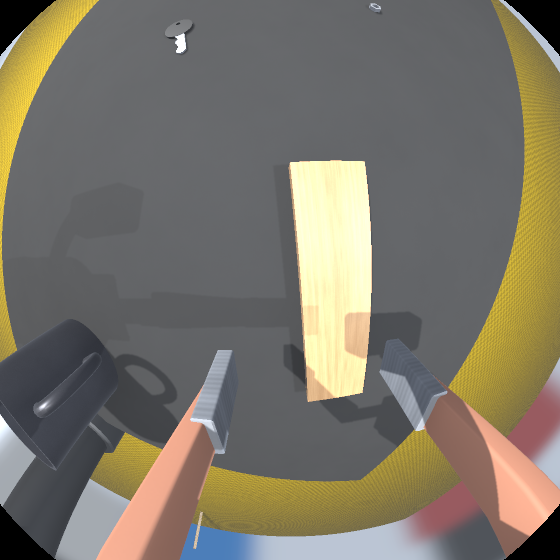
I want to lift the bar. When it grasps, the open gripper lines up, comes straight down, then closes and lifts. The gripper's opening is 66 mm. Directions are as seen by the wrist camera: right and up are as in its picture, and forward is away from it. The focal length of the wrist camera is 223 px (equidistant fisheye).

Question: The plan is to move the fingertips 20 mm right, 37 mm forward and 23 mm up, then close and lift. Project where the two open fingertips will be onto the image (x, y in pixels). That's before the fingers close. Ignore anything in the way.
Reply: [281, 306] and [387, 300]

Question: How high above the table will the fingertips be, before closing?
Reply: 15 mm

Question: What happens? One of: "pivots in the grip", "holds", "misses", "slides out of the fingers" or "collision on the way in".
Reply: misses

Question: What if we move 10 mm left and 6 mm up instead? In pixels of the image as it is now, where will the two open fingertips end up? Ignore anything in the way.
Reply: [213, 354] and [363, 347]

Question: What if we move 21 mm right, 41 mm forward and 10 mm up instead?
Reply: [283, 326] and [385, 319]

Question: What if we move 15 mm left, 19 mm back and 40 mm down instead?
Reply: [202, 458] and [354, 454]

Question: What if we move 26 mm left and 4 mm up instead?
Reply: [180, 354] and [328, 353]
